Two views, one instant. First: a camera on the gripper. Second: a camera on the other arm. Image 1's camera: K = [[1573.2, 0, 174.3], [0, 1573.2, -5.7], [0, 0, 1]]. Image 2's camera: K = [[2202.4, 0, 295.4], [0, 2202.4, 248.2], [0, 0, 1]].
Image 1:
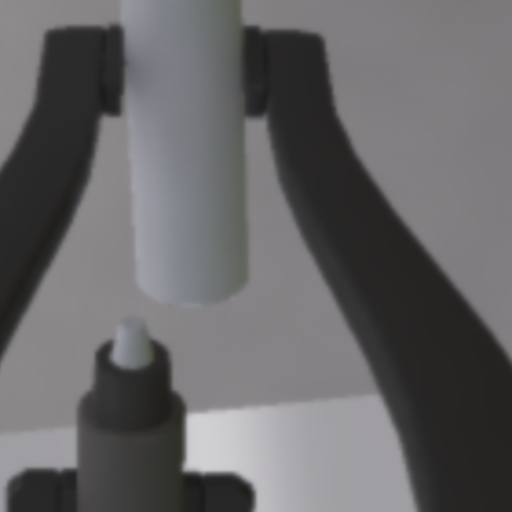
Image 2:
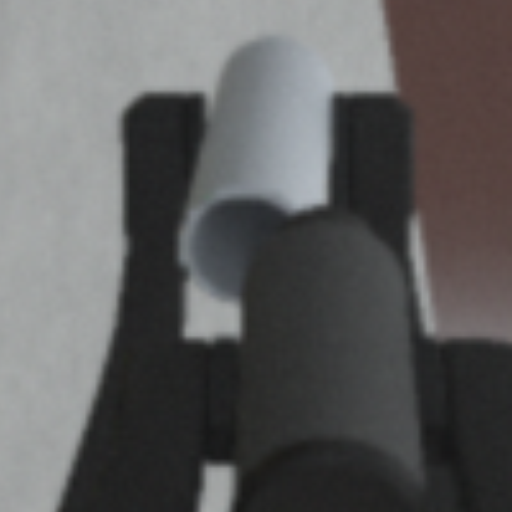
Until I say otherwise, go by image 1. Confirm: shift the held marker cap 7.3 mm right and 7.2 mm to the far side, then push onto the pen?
Not yet. That move goes the wrong way. Tilt the held marker cap's tail end 3.6° right, pivoting on its leading end. Move the held marker cap 7.3 mm left and 7.2 mm to the far side. Then guide it straight on.
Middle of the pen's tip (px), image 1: (133, 322)
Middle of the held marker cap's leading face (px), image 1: (193, 278)
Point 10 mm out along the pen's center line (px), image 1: (134, 253)
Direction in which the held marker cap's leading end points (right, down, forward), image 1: [0.04, 0.94, 0.35]
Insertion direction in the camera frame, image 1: [-0.02, 0.94, 0.35]
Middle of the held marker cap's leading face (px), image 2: (246, 247)
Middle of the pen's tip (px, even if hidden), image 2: (322, 229)
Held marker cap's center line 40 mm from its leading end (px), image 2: (275, 95)
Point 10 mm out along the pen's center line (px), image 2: (320, 185)
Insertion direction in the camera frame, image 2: [0.00, 0.44, -0.90]
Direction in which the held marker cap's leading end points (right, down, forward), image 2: [-0.06, 0.44, -0.90]
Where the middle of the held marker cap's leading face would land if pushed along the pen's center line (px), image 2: (244, 299)
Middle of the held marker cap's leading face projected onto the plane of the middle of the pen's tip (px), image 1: (191, 356)
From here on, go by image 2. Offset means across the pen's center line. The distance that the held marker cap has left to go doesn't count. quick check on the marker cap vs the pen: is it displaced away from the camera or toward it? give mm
away from the camera, 7.4 mm
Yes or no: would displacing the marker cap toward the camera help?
Yes
